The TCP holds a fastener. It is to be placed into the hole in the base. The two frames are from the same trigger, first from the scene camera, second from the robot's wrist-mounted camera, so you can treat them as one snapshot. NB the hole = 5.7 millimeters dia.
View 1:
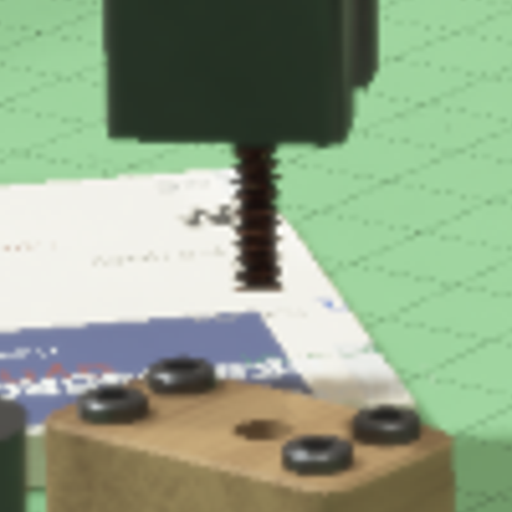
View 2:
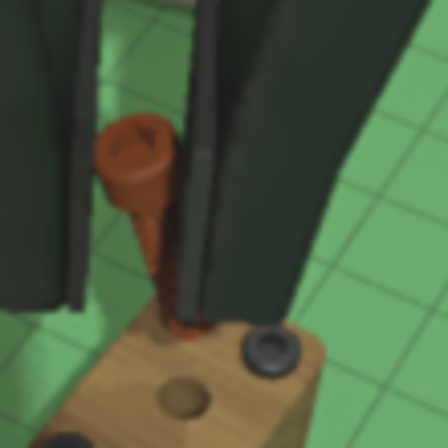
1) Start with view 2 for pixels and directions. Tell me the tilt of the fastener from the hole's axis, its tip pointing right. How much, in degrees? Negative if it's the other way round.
+15
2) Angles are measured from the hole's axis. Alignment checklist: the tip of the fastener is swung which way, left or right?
right
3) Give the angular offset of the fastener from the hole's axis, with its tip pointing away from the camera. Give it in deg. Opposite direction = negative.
+3
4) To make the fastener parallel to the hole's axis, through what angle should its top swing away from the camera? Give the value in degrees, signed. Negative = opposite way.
+3
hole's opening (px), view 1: (263, 430)
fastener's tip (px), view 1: (258, 290)
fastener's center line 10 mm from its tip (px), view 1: (256, 180)
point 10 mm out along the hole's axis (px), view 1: (262, 326)
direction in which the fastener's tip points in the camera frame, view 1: [0.01, 1.00, 0.05]
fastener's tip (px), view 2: (192, 322)
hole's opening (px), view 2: (183, 398)
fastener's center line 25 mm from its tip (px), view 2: (138, 157)
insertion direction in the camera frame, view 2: [0.03, 0.55, 0.83]
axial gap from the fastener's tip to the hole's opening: 13.4 mm
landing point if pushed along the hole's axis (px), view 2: (182, 400)
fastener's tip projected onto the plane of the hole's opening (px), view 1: (260, 429)
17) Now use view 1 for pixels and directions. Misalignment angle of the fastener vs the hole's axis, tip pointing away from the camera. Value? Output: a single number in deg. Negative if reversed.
-15
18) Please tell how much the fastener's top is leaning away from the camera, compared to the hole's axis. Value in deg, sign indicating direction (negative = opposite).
+15
